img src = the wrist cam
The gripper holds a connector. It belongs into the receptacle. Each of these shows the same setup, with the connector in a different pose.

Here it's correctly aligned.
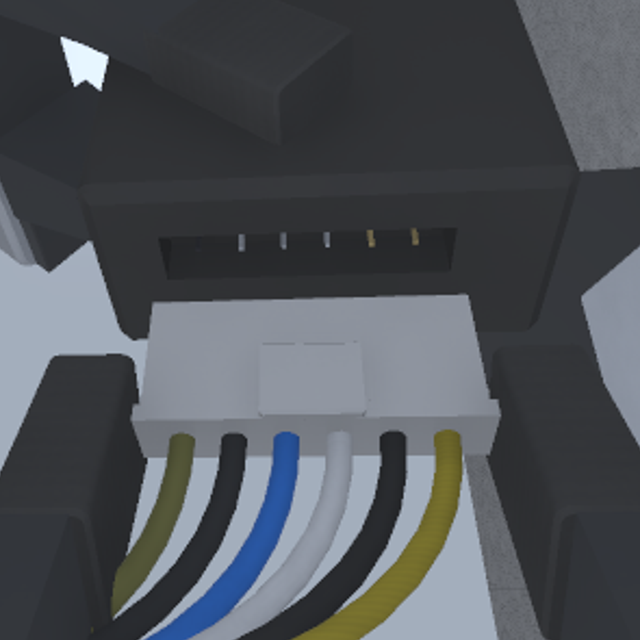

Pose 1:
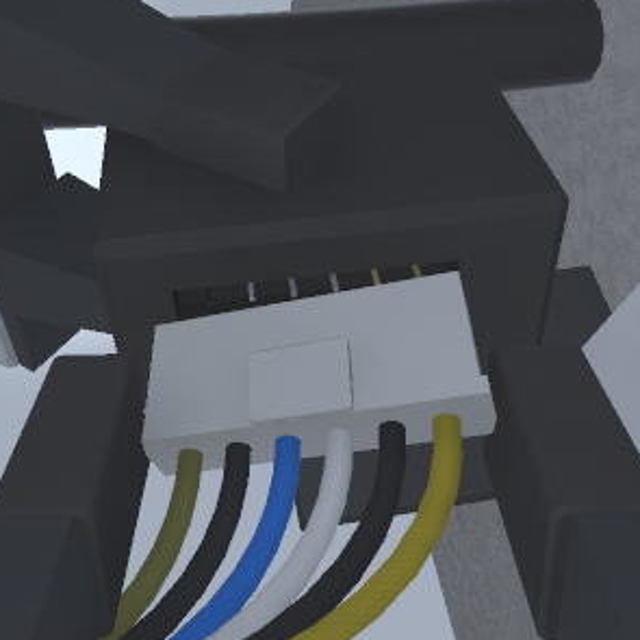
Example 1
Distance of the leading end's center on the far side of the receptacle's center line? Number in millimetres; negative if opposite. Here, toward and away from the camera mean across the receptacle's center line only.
-5.9
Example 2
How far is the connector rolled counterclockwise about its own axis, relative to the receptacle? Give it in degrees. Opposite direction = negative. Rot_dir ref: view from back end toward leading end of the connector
14
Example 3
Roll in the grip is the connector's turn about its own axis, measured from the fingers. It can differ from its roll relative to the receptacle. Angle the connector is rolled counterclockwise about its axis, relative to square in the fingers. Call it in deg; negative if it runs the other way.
14
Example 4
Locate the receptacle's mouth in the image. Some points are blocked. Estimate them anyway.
(316, 299)
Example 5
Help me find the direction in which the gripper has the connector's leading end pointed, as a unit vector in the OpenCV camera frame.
[0.03, -0.71, 0.70]
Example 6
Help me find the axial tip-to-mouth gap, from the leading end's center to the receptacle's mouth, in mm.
8.6

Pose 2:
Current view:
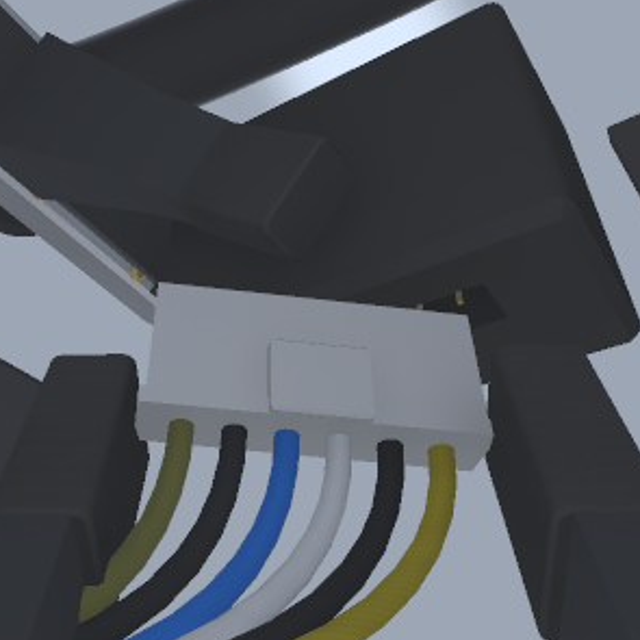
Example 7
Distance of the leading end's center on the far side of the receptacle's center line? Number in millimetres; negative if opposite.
-16.5
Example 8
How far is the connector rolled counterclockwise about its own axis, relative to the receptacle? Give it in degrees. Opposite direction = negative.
-42
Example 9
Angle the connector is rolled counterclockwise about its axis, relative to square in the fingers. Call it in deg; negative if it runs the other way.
-13
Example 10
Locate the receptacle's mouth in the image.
(365, 343)
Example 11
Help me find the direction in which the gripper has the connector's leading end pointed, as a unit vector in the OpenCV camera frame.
[0.03, -0.71, 0.70]
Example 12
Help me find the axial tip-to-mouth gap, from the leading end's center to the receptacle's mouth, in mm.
6.5
